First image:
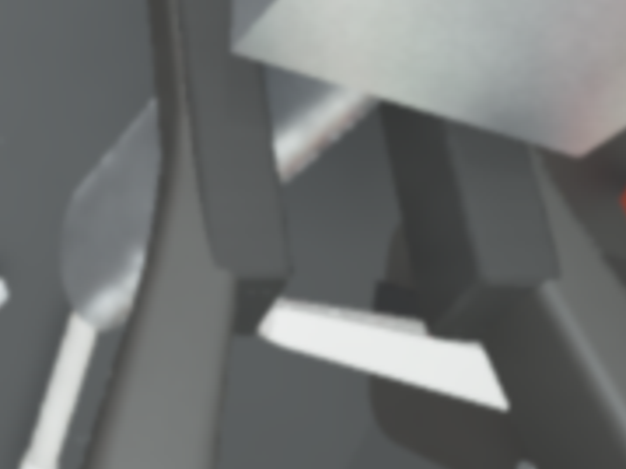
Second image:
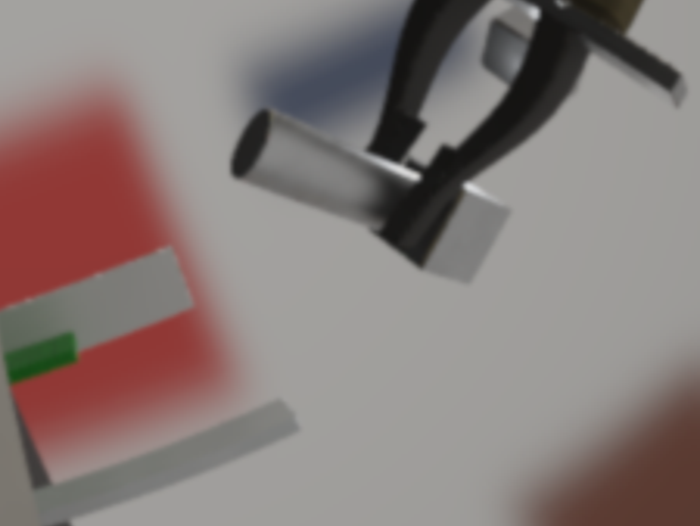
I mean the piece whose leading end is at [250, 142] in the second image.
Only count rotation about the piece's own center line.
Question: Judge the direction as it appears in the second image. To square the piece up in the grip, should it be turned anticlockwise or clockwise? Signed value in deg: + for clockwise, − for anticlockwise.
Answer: 9
